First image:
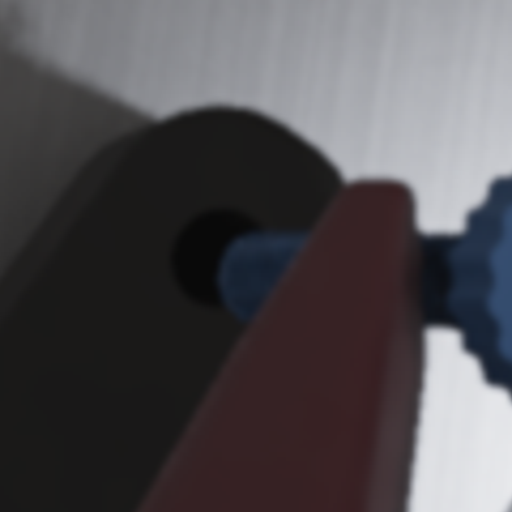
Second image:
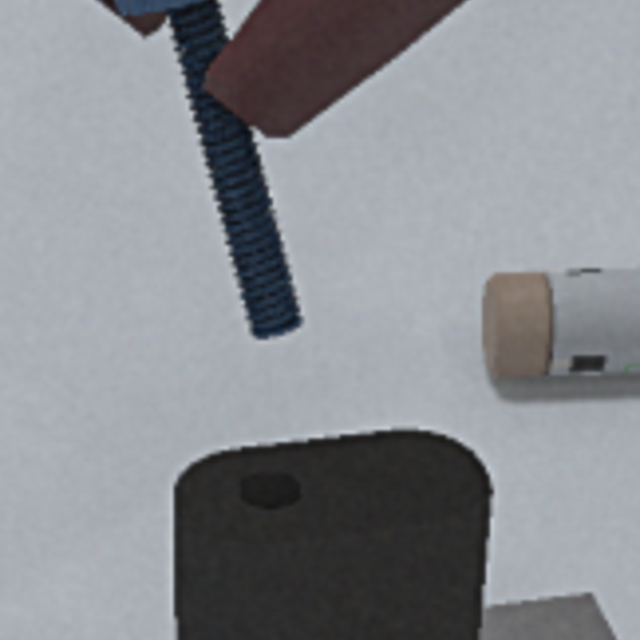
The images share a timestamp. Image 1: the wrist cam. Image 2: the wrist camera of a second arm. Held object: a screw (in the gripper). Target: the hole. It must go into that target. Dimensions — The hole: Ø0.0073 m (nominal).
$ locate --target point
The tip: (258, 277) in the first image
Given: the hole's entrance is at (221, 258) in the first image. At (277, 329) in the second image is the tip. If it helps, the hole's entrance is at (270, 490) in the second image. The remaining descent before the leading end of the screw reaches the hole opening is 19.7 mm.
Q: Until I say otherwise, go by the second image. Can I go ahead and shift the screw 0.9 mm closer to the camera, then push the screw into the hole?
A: Not yet. Tilt the screw's back end 16 deg right and 14 deg closer to the camera, pivoting on its tip. Then make that move, and slide it straight in.
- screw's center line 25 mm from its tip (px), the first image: (459, 281)
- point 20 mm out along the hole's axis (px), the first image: (255, 262)
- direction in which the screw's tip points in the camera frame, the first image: [-0.59, 0.15, 0.79]
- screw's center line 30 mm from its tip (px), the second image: (202, 44)
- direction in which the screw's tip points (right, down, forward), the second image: [0.26, 0.84, 0.47]
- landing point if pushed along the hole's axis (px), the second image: (274, 485)
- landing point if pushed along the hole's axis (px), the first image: (224, 271)
